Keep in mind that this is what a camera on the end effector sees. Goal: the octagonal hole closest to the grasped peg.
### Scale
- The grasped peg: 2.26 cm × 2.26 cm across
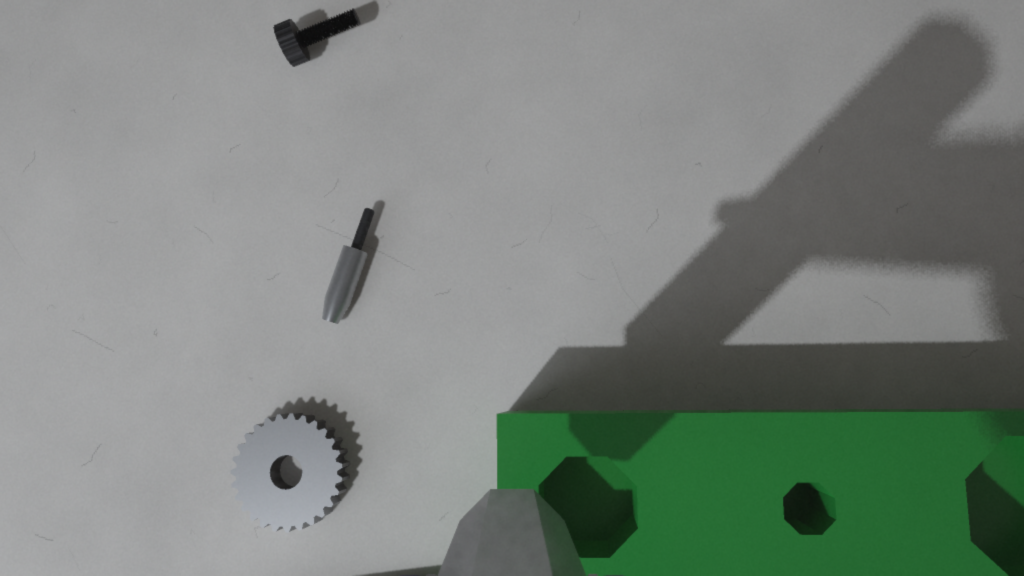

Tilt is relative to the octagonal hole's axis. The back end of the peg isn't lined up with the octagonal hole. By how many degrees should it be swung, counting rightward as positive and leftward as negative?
-6°

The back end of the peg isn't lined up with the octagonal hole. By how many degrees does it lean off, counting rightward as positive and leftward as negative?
+6°

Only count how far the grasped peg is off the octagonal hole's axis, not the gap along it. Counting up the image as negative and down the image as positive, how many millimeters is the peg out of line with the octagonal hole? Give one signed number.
+2 mm

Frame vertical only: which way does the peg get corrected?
Toward the top

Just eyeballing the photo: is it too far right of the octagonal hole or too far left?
It's too far left.

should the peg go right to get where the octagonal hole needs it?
yes
